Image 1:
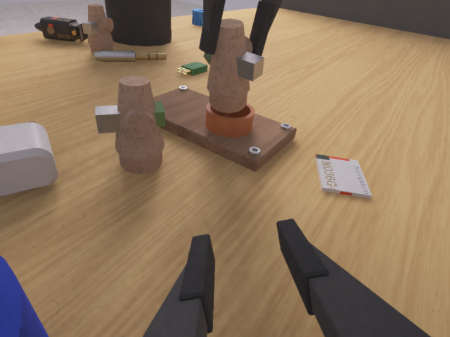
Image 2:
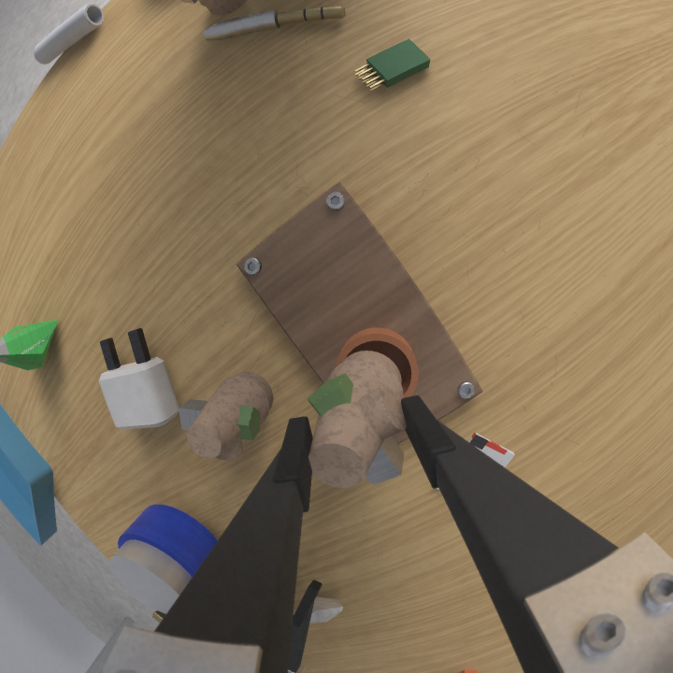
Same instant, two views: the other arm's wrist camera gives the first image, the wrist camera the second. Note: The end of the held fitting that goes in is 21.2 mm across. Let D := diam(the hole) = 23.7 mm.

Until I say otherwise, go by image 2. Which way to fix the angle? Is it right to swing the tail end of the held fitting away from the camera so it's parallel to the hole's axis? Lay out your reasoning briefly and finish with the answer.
Tip at (369, 380)
30 mm back along its center line: (349, 433)
If it were straight, that would be at (364, 421)
The difference has a component of 13.8 px away from the camera
At about 3.63 px/mm, that's 13.8 / 3.63 = 3.8 mm
Its tail end leans asin(3.8 / 30) = 7° that way, so its tip points towards the camera
=> no
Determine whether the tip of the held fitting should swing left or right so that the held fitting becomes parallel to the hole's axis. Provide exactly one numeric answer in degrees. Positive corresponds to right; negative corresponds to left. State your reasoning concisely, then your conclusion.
Tip at (369, 380)
30 mm back along its center line: (349, 433)
If it were straight, that would be at (364, 421)
The difference has a component of 14.4 px left
At about 4.14 px/mm, that's 14.4 / 4.14 = 3.5 mm
Its tail end leans asin(3.5 / 30) = 7° that way, so its tip points right
=> -7
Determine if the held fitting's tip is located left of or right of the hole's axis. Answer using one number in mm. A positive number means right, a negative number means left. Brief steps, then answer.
Tip at (369, 380), hole at (376, 375)
Gap along the axis ≈ 3.8 mm
Pushed straight in, it lands at (369, 376)
Its miss has a component of 6.6 px left
Scale that way ≈ 2.98 px/mm
Offset = 6.6 / 2.98 = 2.2 mm
=> -2.2
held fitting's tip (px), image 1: (227, 103)
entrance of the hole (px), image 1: (230, 108)
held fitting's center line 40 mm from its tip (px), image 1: (229, 29)
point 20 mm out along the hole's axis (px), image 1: (234, 74)
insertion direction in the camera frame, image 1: [-0.09, 0.81, 0.58]
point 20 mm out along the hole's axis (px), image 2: (375, 398)
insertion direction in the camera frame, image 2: [0.14, -0.22, 0.97]
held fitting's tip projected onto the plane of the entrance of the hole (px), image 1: (227, 109)
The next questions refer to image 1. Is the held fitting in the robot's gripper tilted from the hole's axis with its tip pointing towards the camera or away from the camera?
away
